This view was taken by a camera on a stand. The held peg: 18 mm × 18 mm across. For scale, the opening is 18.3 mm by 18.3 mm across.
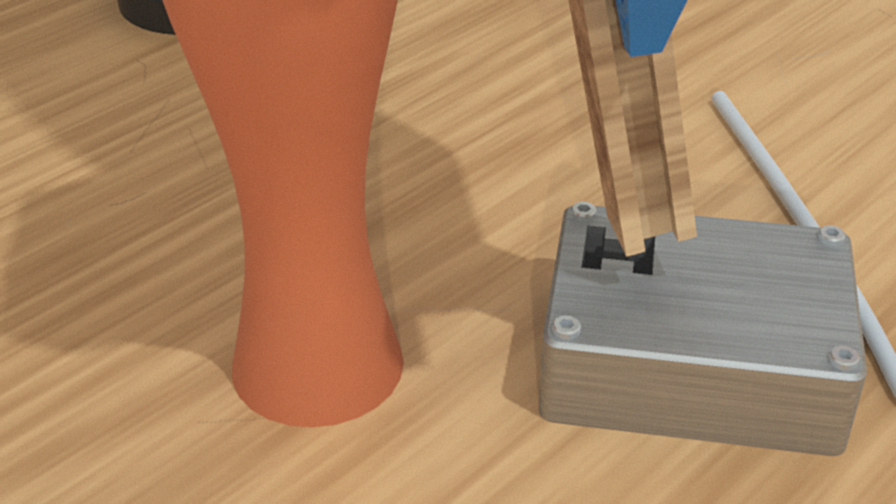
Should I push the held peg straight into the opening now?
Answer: No. Tilt the held peg's upper end 12° right, pivoting on its lower end. Turn it 20° clockwise, as seen from its upper end. Move the held peg 7.5 mm left and 6.8 mm to the far side. Then push it straight in.
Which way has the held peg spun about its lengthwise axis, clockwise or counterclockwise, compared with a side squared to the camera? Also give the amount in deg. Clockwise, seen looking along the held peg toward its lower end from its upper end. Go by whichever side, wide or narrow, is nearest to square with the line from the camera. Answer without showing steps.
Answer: 12° counterclockwise
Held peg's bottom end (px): (651, 228)
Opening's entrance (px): (619, 249)
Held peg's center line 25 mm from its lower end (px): (638, 146)
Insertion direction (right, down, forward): [0.01, 0.78, 0.62]
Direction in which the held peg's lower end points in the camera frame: [0.22, 0.77, 0.60]
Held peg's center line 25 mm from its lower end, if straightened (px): (661, 145)
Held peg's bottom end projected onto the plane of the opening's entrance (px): (646, 269)
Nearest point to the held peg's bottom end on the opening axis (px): (623, 209)
